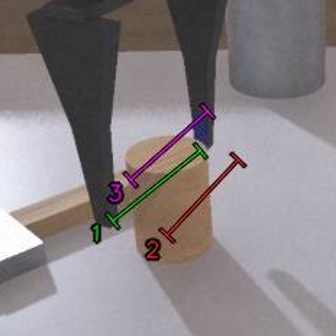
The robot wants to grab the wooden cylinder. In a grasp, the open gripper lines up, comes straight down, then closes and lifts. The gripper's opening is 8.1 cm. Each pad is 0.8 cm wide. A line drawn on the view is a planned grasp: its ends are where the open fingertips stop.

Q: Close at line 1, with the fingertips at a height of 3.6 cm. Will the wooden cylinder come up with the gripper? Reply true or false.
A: true
